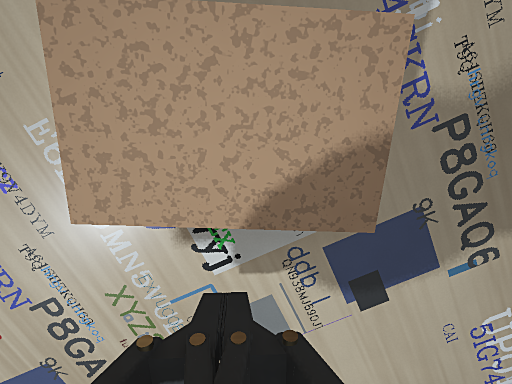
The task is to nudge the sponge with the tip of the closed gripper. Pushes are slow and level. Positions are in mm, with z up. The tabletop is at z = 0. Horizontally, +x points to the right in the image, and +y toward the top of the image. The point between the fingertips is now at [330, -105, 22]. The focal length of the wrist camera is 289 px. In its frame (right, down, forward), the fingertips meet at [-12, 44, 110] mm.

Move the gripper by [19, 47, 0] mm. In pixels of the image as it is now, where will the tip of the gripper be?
[278, 187]

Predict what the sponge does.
It slides, and turns counterclockwise by about 15° (seen from above).
